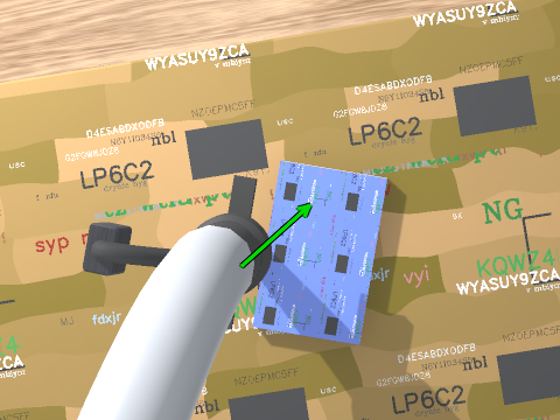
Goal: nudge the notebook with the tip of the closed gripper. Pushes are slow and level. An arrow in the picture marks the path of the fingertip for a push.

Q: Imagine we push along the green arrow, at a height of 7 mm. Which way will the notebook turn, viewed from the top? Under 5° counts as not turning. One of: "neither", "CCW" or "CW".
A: CW
